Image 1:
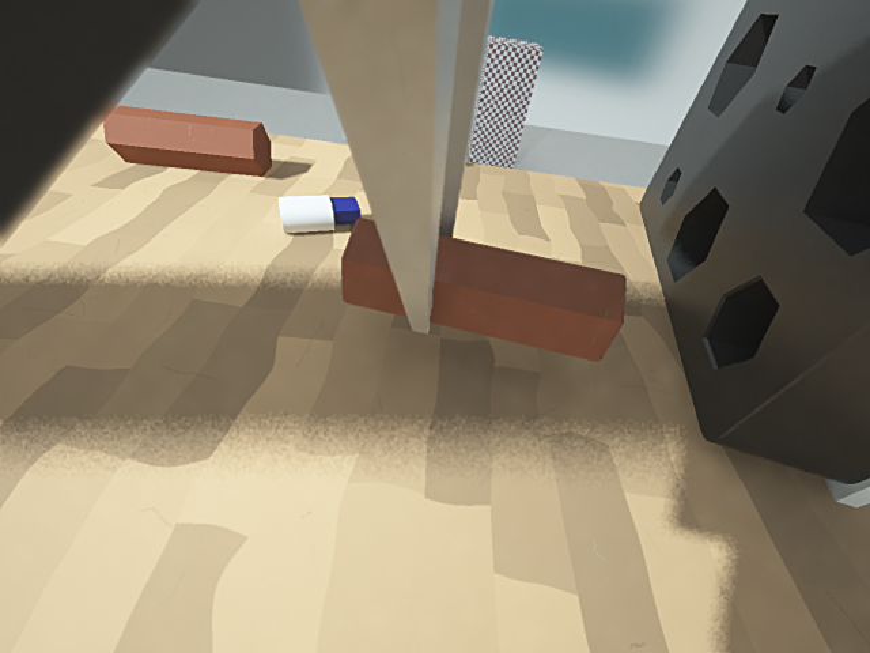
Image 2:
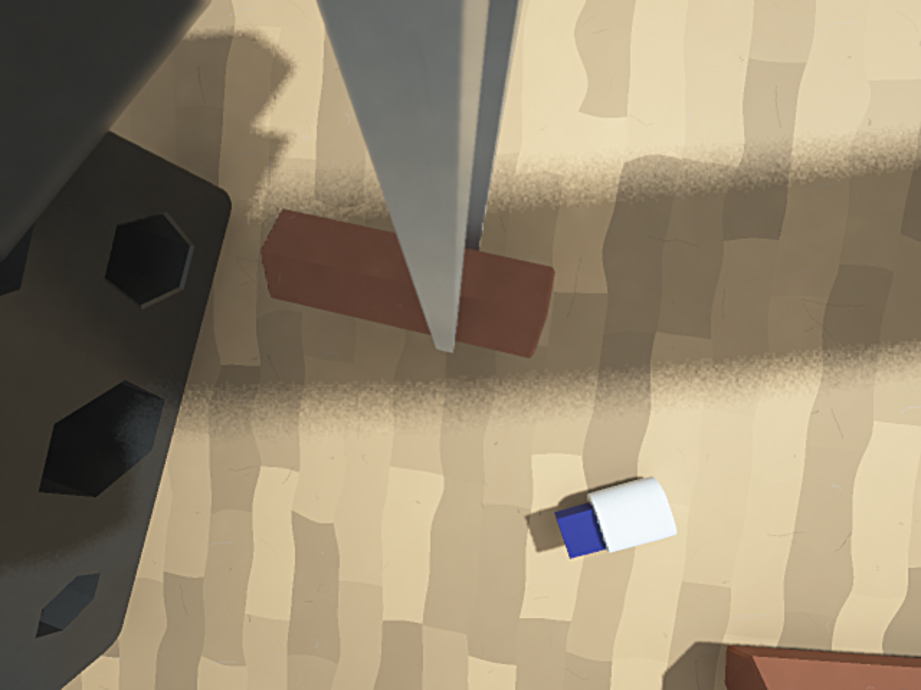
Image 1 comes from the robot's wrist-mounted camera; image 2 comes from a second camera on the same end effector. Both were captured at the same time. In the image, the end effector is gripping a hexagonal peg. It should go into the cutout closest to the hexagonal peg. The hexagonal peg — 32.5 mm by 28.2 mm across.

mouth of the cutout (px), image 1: [736, 324]
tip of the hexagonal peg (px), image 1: [605, 317]
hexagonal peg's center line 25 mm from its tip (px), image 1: [531, 300]
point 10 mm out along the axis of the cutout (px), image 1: [705, 316]
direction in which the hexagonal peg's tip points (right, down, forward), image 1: [0.97, 0.23, -0.07]
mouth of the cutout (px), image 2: [154, 260]
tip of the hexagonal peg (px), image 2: [287, 255]
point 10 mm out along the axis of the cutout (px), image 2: [180, 269]
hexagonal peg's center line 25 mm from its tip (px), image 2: [357, 271]
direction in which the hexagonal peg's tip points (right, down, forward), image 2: [-0.97, -0.23, 0.07]
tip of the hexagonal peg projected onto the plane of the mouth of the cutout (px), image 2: [167, 216]
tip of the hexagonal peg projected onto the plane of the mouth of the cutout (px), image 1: [749, 357]

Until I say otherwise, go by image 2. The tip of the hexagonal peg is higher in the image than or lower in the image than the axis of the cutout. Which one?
higher

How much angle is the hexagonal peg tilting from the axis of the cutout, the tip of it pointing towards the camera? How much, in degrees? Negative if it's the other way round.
-1

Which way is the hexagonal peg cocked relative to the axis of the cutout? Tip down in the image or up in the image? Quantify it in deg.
5° down

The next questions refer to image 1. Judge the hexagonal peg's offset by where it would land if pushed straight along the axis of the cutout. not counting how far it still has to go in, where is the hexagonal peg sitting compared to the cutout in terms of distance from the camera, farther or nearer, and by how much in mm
nearer, 12.9 mm

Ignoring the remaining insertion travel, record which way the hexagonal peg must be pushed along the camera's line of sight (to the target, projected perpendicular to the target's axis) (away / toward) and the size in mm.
Away, 12.9 mm
